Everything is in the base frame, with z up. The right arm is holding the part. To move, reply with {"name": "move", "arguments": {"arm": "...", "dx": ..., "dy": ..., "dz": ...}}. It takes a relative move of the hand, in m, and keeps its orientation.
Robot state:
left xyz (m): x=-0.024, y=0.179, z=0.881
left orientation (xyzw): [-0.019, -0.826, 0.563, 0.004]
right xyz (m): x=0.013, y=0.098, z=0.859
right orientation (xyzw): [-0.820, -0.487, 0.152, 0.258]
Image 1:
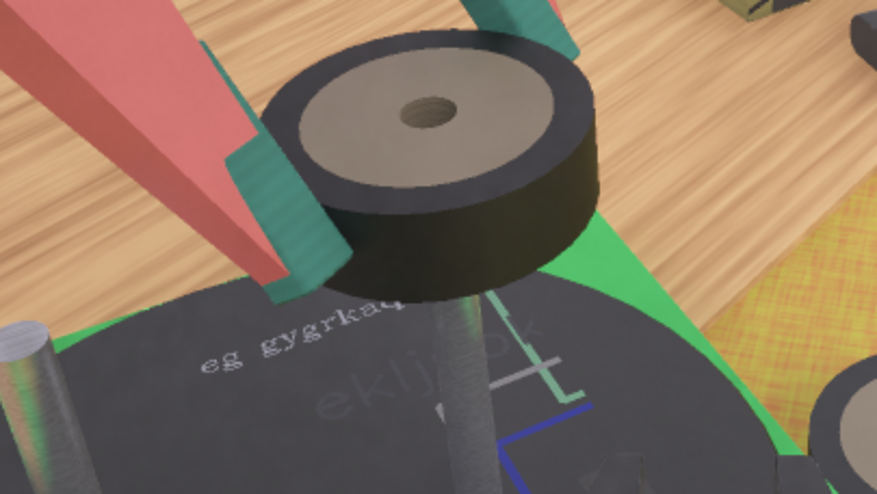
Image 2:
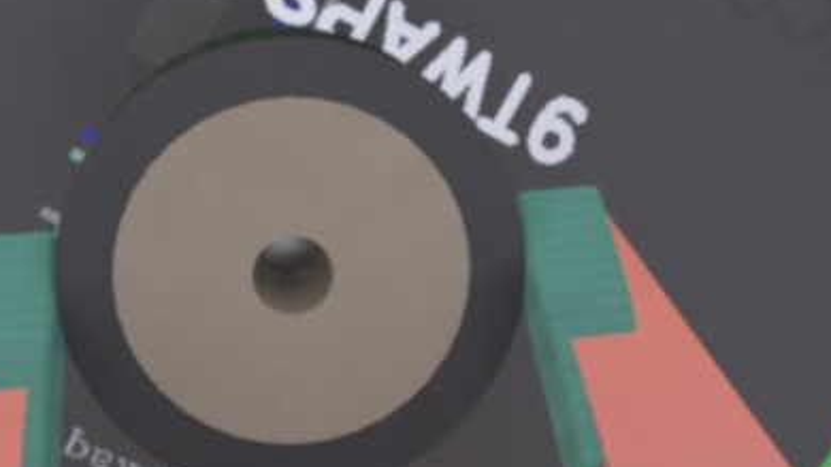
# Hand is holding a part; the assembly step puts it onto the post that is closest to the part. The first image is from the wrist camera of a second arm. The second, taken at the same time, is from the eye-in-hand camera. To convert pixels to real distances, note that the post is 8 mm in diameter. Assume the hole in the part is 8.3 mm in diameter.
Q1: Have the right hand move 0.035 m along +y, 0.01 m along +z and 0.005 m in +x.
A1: {"name": "move", "arguments": {"arm": "right", "dx": 0.005, "dy": 0.035, "dz": 0.010}}
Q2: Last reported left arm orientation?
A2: [-0.019, -0.826, 0.563, 0.004]
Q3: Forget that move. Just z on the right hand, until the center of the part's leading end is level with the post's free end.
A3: {"name": "move", "arguments": {"arm": "right", "dx": 0.000, "dy": 0.000, "dz": 0.000}}
